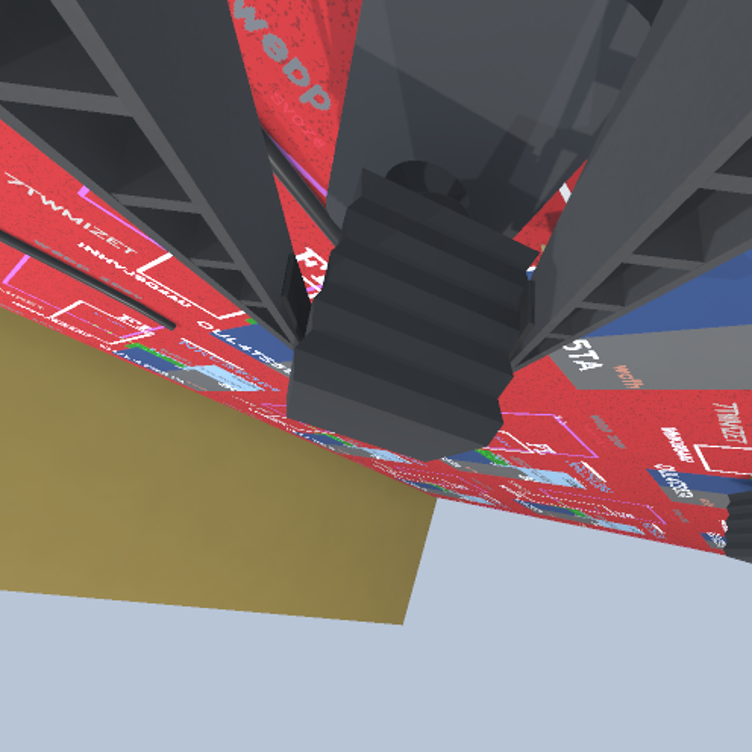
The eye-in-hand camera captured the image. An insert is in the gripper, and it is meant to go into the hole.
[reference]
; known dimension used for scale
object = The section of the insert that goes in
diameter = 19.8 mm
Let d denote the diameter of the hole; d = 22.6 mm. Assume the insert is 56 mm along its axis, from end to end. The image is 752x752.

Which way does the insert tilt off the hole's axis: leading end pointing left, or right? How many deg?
left, 1°

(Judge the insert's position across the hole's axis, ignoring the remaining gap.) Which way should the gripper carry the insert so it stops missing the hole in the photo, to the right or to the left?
It should carry it to the left.

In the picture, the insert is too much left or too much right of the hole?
Too much right

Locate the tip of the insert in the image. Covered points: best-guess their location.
(437, 220)

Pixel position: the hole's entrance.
(426, 198)

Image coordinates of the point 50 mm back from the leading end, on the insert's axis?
(382, 403)

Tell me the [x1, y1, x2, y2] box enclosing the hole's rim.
[384, 160, 469, 229]

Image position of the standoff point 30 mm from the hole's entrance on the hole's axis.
(391, 298)

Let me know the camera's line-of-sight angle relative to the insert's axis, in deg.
51°

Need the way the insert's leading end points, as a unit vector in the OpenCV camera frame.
[0.25, -0.92, 0.29]

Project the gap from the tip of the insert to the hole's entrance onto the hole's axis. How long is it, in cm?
0.50 cm

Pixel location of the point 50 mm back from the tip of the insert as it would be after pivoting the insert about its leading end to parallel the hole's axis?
(376, 401)

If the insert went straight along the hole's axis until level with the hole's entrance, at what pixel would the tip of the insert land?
(442, 205)
